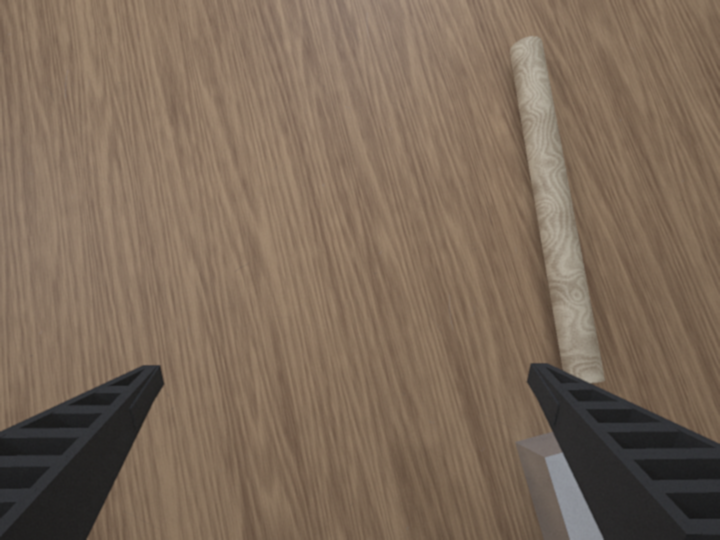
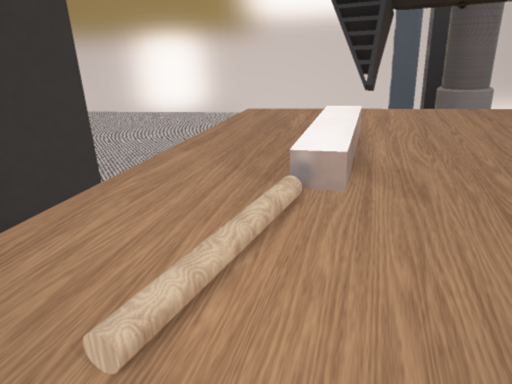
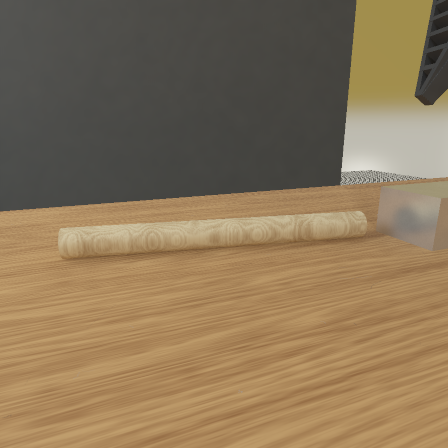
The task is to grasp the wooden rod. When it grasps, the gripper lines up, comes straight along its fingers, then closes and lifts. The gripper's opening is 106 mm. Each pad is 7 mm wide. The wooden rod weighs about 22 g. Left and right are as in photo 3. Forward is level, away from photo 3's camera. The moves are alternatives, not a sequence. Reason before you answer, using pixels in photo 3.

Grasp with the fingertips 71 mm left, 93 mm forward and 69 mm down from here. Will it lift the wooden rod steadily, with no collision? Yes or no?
Open fingertips: [243, 209] and [289, 265]
Their height above the table: 9 mm
Way in: clear.
The fingers overlap it by 11 mm from their tips.
Width at the pads: 16 mm
Once gripped, the pads press on it about 5° from head-on.
Weight: about 22 g
Center of mass: [223, 232]
The pads can hold that.
Answer: Yes

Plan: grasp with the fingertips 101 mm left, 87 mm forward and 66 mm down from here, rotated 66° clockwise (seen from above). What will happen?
Open fingertips: [114, 245] and [280, 216]
Their height above the table: 11 mm
Way in: clear.
The fingers overlap it by 8 mm from their tips.
They meet a corner or a slope.
That's too steep for friction to hold.
Answer: It slips out as the fingers close.

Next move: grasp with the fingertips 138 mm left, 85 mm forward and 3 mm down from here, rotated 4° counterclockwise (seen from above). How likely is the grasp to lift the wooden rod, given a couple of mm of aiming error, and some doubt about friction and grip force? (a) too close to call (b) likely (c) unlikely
Open fingertips: [138, 115] and [127, 105]
Their height above the table: 75 mm
Way in: clear.
Between the pads: nothing. They close 69 mm short of it.
Answer: c
